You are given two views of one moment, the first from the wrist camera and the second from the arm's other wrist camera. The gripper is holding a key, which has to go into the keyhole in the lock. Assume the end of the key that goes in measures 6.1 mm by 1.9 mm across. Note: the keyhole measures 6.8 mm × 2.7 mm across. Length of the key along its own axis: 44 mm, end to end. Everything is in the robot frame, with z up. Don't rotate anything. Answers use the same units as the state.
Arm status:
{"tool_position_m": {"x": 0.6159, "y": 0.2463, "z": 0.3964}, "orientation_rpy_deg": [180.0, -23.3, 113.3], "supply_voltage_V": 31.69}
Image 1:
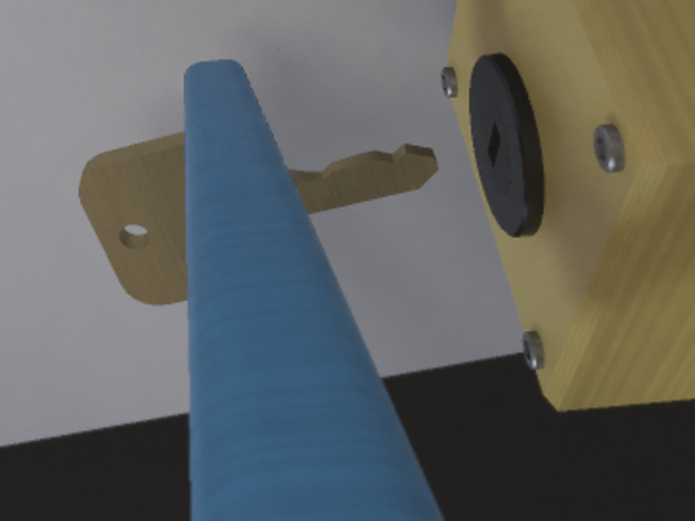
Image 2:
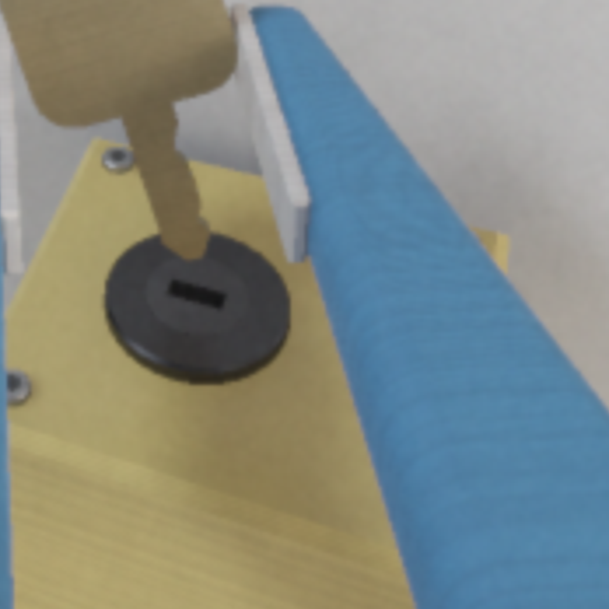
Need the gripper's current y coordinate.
0.2463 m

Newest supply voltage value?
31.69 V
